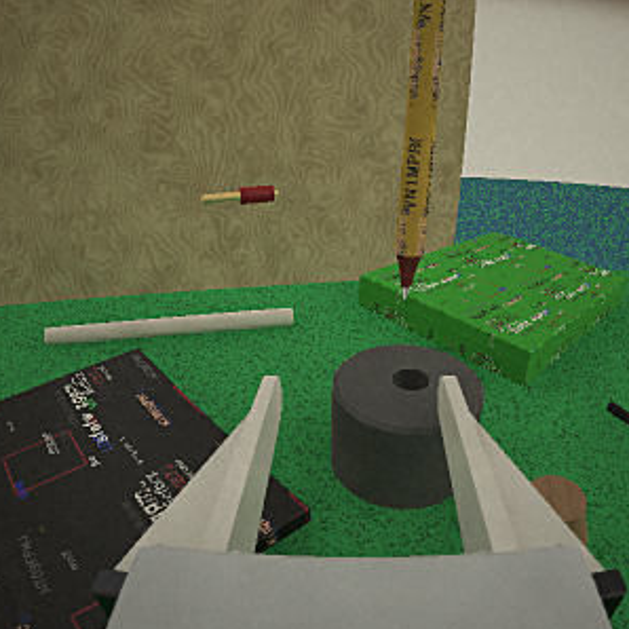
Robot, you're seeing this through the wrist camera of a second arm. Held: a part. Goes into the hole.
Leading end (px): (404, 298)
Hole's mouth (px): (410, 378)
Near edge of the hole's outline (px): (409, 389)
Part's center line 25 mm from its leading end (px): (412, 213)
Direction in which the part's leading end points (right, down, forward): [-0.07, 0.93, 0.35]
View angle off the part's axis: 72°
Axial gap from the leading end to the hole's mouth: 28.4 mm
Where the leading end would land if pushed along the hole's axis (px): (396, 378)
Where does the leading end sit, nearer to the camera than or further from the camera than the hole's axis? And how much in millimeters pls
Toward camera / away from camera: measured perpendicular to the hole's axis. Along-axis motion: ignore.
0.9 mm nearer
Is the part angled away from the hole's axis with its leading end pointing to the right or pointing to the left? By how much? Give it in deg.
0°
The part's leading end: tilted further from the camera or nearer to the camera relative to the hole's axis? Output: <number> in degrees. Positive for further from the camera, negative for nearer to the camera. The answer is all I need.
-7
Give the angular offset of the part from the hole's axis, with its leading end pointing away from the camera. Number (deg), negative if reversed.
-7
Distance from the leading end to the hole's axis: 4.4 mm
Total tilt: 7°
